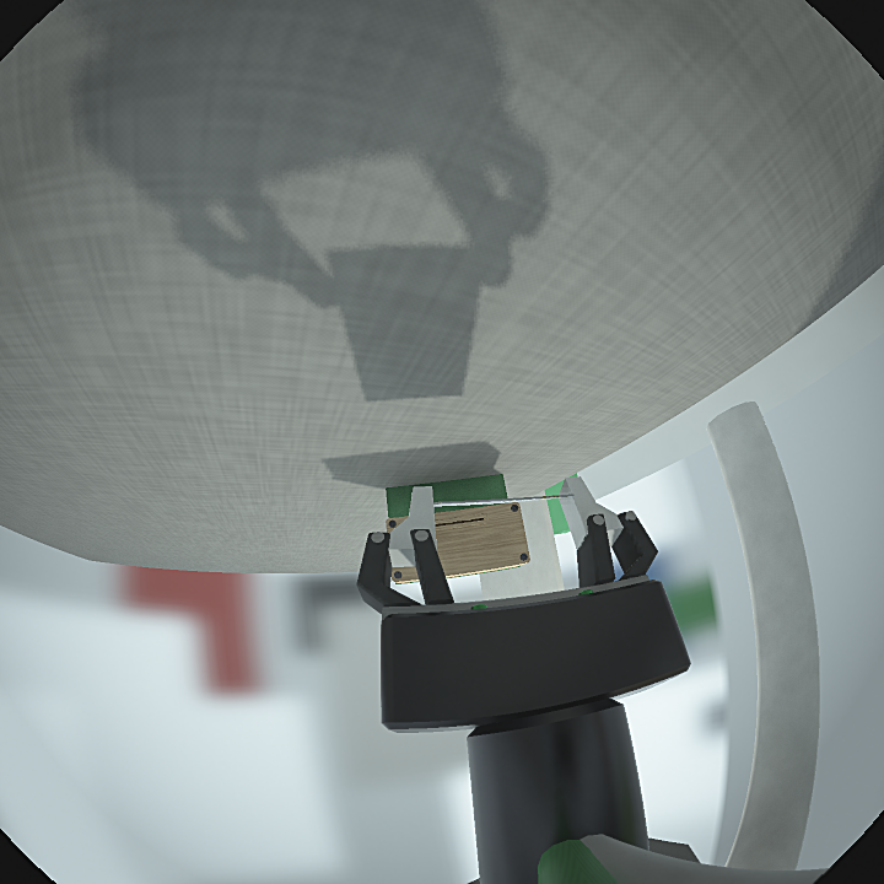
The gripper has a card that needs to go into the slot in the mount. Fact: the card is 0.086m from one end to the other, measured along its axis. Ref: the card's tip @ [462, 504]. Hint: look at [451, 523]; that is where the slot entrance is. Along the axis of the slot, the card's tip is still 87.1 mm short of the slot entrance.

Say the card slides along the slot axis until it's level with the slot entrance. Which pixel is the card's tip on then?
[452, 530]
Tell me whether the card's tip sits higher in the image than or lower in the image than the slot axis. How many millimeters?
Lower, 6 mm
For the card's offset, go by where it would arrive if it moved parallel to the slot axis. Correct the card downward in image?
No
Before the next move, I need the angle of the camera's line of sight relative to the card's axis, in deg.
13 degrees
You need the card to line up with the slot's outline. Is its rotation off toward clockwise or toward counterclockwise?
It's off toward clockwise.
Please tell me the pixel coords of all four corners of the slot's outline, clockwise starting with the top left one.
[419, 526], [483, 517], [483, 519], [420, 528]
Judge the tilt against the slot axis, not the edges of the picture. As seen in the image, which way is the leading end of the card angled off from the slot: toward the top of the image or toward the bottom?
top
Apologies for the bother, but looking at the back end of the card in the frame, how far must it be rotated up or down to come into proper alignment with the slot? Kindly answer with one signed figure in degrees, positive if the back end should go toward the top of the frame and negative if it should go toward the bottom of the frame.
+13°
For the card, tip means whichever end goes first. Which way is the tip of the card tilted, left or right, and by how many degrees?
Left, 7 degrees
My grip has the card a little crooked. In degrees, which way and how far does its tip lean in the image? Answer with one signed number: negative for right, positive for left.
7°
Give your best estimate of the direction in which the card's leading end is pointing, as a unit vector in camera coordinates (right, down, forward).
[-0.14, 0.18, 0.97]
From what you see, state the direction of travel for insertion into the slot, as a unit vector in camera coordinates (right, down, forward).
[-0.02, 0.40, 0.92]
